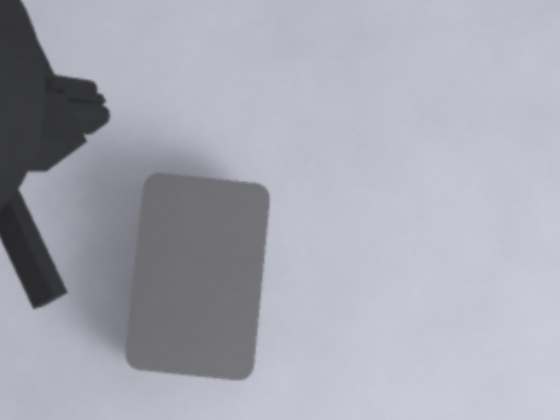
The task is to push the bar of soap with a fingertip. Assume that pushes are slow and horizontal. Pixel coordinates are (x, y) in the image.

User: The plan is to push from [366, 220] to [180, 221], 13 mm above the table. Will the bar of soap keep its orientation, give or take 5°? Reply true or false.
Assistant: false
